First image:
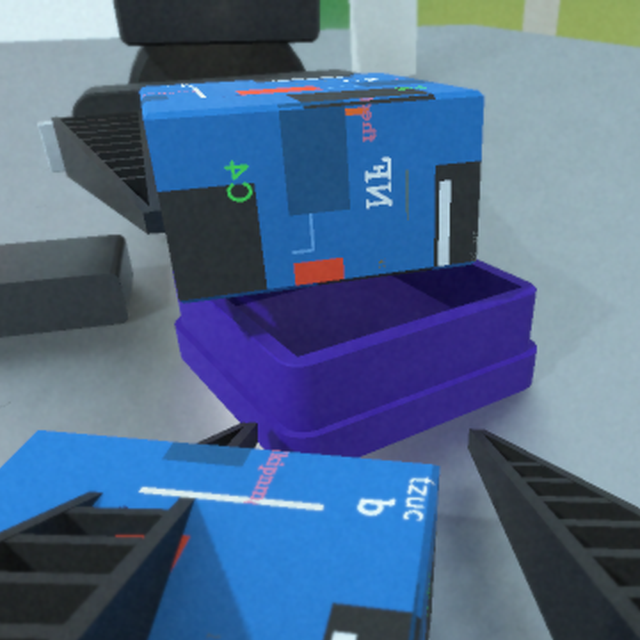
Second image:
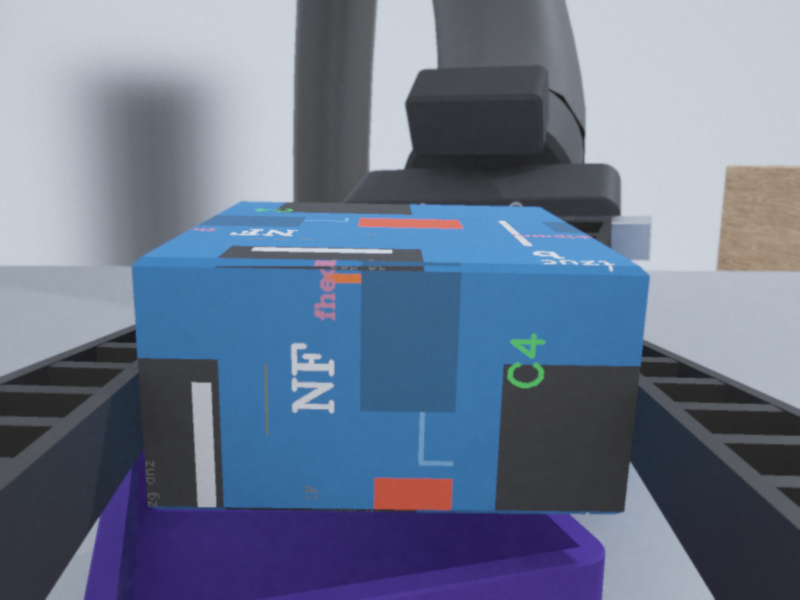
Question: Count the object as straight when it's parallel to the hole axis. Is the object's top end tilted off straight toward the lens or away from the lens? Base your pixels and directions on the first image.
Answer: Away from the lens, 3 degrees.

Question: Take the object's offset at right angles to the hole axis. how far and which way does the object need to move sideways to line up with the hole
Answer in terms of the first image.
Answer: 9.9 mm right

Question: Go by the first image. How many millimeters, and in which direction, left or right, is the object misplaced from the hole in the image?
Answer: 9.9 mm, left

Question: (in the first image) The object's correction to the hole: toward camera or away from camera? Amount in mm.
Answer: Away from camera, 4.5 mm.

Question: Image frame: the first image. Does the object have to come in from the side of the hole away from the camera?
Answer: No

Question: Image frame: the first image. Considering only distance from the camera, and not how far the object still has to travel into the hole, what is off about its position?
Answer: It is too close to the camera
